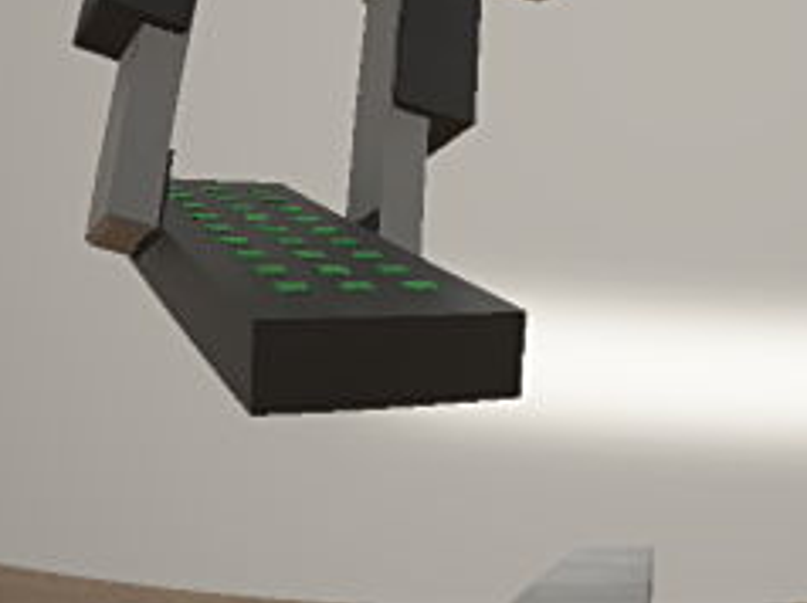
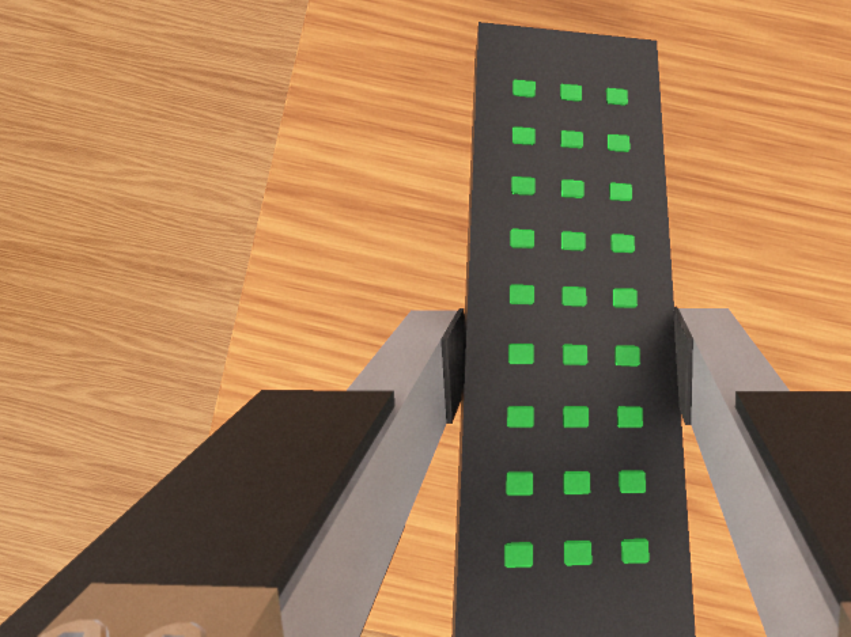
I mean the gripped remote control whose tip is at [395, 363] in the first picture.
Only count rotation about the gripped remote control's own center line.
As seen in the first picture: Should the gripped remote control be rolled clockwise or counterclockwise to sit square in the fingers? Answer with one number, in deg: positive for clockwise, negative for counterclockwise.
13
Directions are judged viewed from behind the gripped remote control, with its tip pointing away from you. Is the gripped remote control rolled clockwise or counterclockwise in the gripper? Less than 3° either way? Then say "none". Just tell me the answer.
Clockwise
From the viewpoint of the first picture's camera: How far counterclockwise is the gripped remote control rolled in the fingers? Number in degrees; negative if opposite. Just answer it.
13
